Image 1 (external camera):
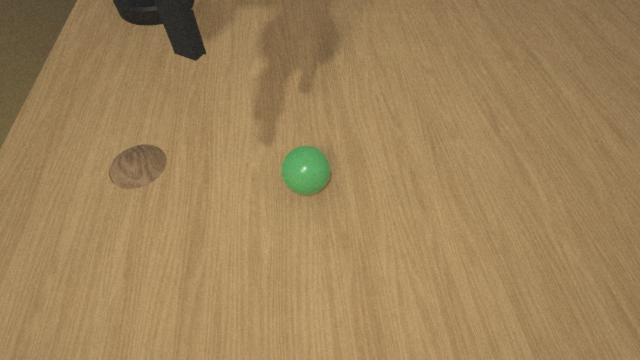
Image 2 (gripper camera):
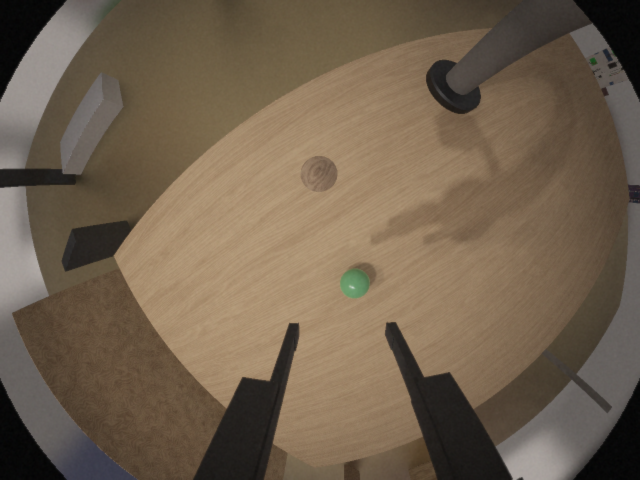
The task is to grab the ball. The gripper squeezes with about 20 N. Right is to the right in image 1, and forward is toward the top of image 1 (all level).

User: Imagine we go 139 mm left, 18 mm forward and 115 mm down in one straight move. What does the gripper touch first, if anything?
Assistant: Nothing
